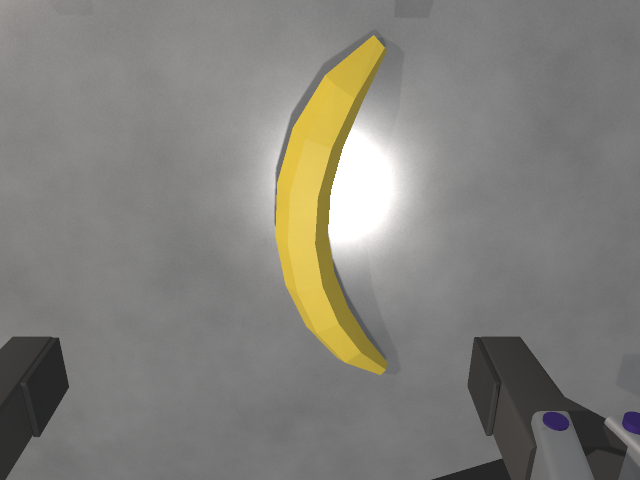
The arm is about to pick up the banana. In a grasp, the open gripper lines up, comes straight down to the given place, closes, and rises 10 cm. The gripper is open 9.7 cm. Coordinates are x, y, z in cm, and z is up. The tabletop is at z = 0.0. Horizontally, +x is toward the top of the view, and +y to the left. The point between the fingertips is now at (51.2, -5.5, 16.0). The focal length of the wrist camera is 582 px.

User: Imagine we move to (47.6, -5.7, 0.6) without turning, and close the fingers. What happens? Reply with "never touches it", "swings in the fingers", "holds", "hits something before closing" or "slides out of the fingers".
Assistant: holds
